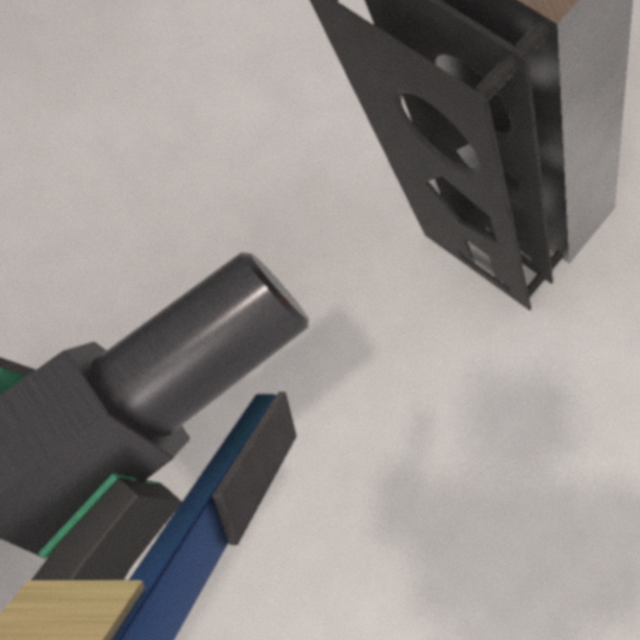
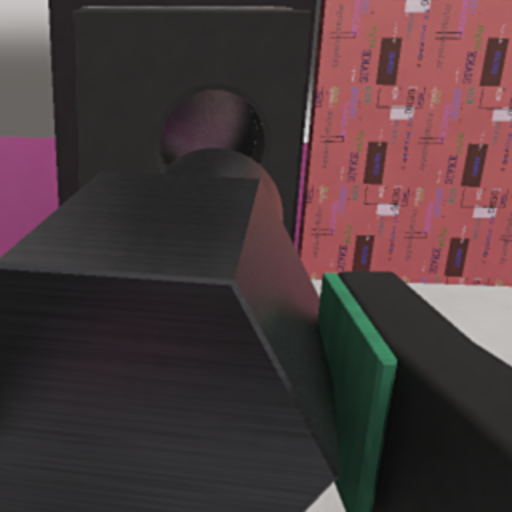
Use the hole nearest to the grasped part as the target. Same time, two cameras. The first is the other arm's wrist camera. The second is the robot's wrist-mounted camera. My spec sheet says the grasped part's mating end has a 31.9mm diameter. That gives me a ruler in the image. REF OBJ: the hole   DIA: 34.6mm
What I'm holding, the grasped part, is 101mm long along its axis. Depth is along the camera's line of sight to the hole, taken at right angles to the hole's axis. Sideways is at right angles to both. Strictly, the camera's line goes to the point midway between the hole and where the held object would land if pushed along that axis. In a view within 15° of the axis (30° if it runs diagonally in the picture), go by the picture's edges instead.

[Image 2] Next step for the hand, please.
Tilt the grasped part's rear end 12° right, pivoting on its tip. Move the grasped part 5.8 mm right and 2.7 mm up in the image. Then slide it straight in.
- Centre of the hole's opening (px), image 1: (437, 134)
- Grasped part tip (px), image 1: (280, 286)
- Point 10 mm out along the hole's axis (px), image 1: (418, 155)
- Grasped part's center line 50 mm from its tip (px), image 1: (149, 385)
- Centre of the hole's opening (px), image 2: (212, 145)
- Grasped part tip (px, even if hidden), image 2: (214, 214)
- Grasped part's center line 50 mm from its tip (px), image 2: (182, 290)
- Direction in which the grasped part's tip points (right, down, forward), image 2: [0.20, -0.42, 0.89]
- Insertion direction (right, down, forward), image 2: [0.00, -0.42, 0.91]
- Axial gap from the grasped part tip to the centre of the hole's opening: 73.7 mm
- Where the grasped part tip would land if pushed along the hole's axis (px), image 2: (194, 153)
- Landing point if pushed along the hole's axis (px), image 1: (426, 131)

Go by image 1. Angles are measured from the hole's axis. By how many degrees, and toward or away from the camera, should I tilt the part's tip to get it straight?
6 degrees, away from the camera.

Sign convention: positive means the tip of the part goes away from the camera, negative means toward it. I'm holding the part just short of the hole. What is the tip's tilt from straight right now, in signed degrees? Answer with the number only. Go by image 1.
-6
